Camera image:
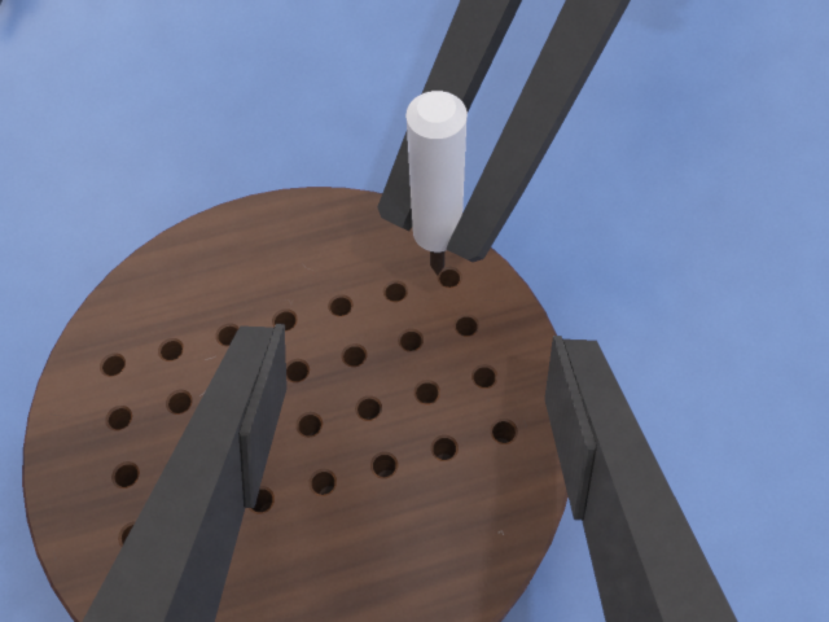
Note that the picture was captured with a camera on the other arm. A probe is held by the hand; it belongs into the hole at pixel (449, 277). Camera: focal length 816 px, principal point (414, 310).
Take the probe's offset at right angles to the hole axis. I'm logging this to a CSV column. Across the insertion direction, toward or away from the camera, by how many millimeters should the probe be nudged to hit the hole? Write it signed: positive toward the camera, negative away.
-5.4
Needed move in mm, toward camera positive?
-5.4 mm
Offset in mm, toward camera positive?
5.4 mm
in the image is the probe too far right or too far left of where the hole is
too far left
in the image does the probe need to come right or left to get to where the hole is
right
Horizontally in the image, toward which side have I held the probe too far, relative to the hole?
The left.
